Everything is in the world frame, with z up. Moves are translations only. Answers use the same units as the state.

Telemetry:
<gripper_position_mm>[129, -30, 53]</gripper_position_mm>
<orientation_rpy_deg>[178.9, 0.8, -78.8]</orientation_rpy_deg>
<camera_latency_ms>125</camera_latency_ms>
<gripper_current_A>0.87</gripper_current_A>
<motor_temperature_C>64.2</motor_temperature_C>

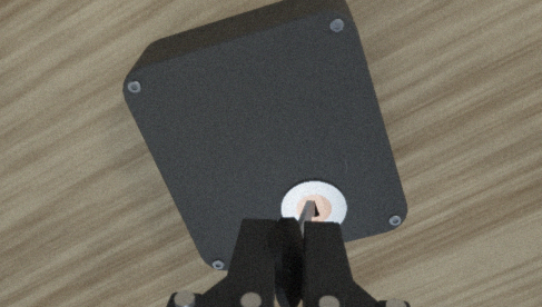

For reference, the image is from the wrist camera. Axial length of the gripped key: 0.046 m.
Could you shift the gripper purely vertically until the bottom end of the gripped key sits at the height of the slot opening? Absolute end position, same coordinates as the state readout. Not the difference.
[129, -30, 52]

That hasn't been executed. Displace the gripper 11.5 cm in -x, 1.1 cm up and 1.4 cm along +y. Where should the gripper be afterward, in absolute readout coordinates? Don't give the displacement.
[14, -16, 64]
